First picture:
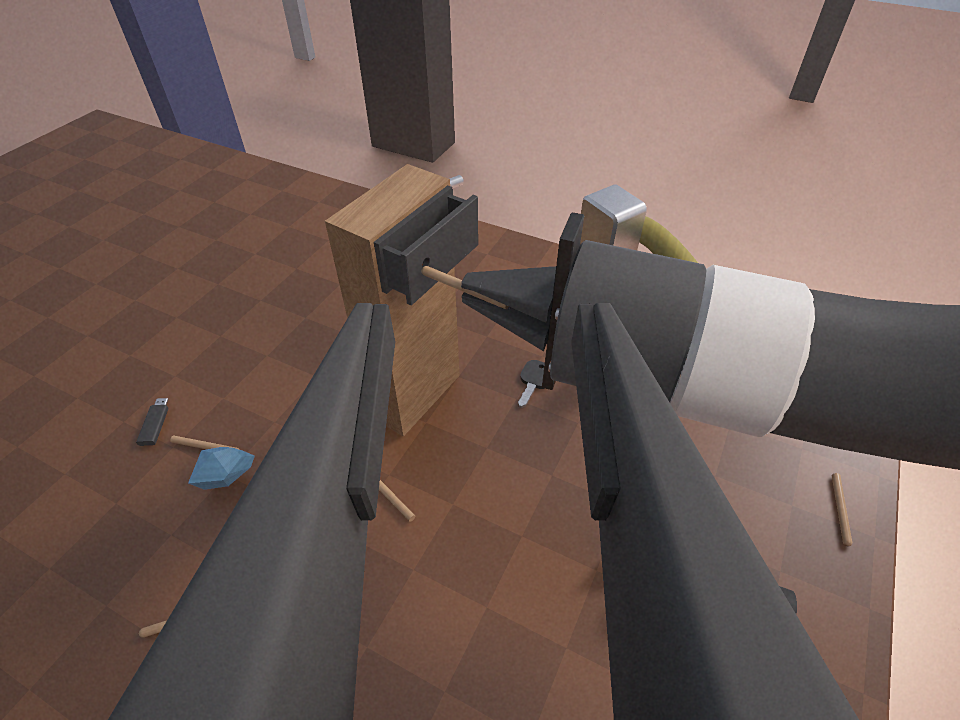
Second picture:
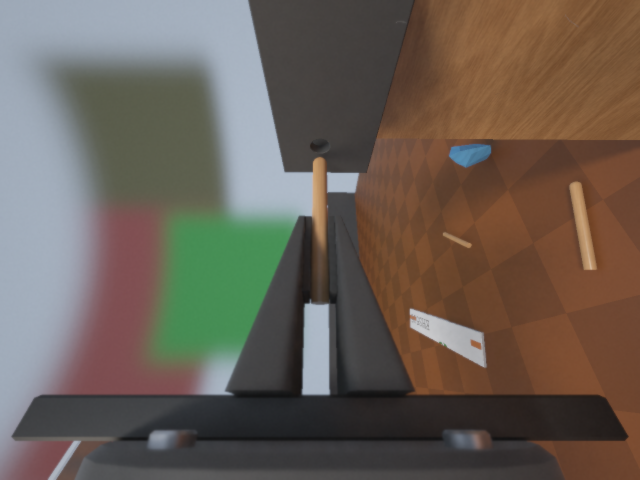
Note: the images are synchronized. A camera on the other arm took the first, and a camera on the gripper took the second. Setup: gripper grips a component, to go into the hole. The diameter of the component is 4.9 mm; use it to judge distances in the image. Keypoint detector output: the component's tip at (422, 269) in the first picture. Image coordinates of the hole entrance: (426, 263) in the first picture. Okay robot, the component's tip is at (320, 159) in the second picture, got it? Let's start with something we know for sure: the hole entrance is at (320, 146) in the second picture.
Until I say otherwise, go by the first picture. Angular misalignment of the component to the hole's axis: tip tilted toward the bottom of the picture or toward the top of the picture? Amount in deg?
down, 1°

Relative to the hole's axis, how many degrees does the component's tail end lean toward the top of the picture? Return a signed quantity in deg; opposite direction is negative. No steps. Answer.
+1

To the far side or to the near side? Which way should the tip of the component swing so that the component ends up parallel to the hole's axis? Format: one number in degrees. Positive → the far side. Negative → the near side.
+2

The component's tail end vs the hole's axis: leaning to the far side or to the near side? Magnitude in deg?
far side, 2°

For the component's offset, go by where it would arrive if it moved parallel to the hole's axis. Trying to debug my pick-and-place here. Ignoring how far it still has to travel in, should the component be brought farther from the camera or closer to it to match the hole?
Farther

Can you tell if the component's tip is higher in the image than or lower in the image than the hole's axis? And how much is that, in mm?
lower, 3 mm
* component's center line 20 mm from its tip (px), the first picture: (455, 283)
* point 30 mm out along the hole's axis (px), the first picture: (474, 284)
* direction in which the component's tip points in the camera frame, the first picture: [-0.85, -0.39, 0.35]
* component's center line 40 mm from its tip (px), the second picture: (320, 268)
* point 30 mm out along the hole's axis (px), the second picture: (319, 227)
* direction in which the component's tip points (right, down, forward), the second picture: [0.00, -0.91, 0.41]
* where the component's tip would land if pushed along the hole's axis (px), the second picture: (320, 156)
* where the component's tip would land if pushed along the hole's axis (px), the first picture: (420, 268)
